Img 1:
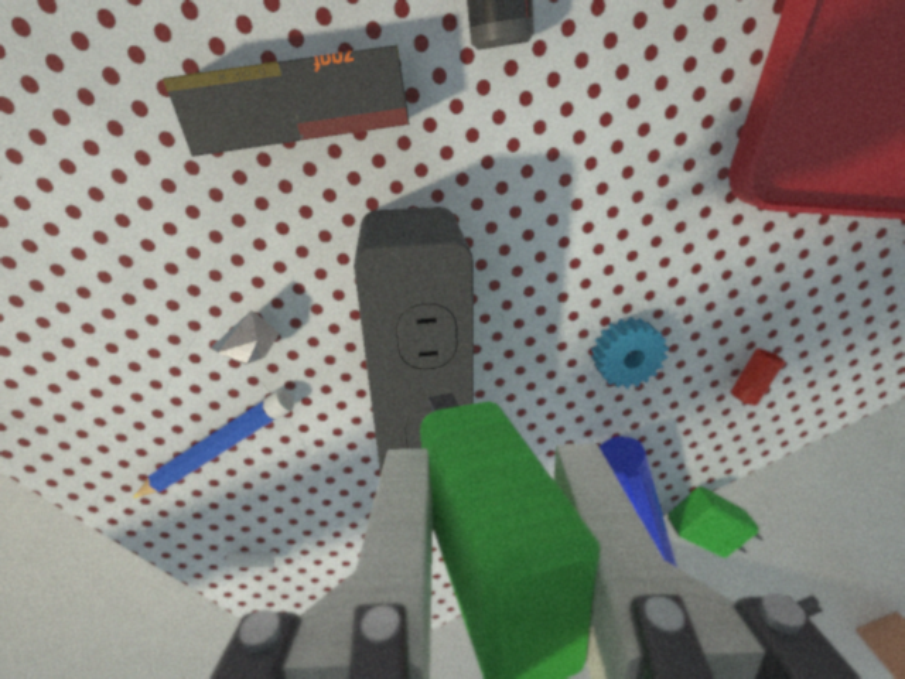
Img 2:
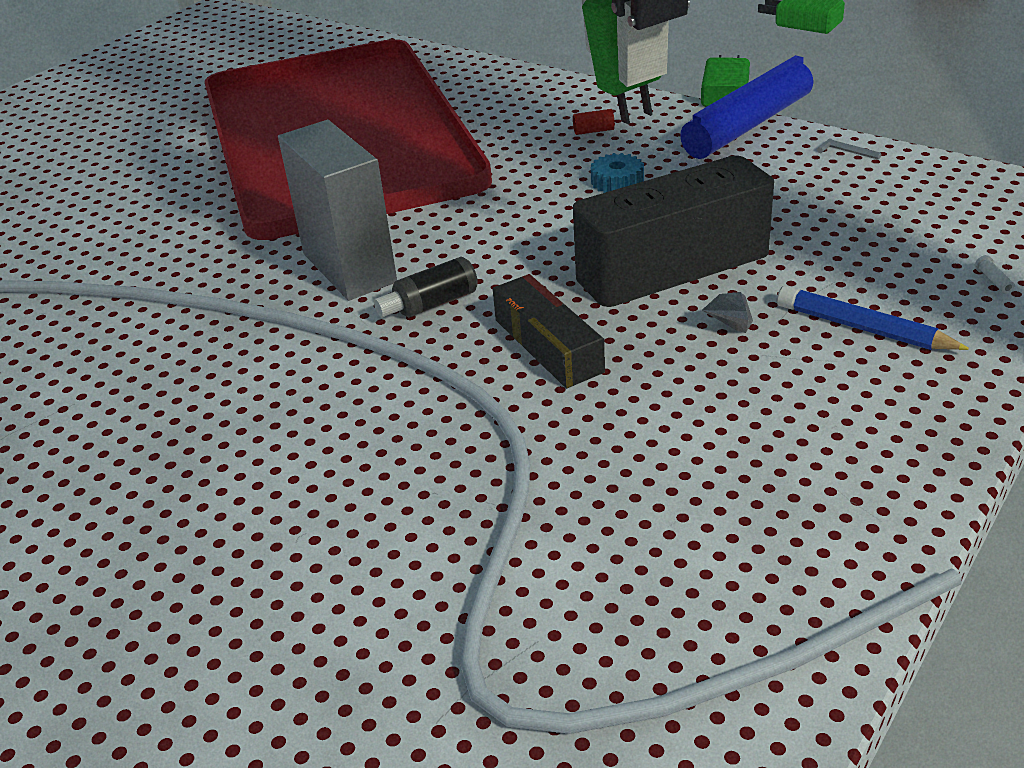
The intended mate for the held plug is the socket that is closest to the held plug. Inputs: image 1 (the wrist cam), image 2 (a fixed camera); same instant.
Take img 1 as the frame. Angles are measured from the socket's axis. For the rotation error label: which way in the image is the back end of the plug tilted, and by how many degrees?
Right, 10°

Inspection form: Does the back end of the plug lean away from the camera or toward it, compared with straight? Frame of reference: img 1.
The back end leans 5° toward the camera.
